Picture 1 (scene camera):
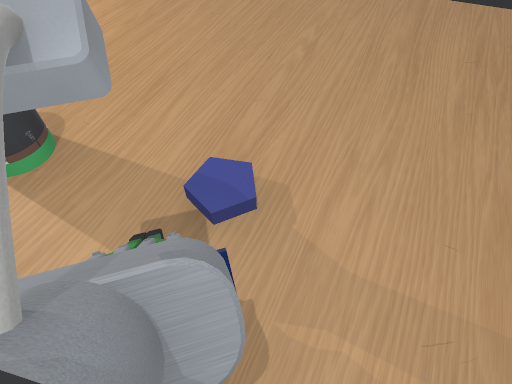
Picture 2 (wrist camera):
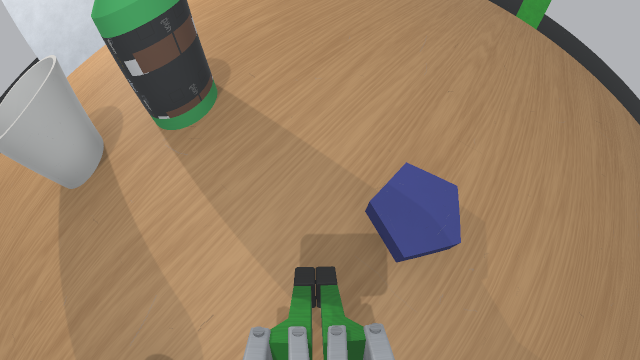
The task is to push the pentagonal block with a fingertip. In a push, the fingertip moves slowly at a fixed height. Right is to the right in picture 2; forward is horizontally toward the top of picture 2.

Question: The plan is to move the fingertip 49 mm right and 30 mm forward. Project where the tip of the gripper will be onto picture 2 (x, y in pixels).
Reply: (398, 225)

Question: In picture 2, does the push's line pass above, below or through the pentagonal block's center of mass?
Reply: Through it

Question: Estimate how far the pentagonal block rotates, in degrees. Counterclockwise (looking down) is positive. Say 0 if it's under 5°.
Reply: 0

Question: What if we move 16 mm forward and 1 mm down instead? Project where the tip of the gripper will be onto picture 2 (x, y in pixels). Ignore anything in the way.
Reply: (315, 250)

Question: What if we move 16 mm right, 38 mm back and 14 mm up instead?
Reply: (350, 351)
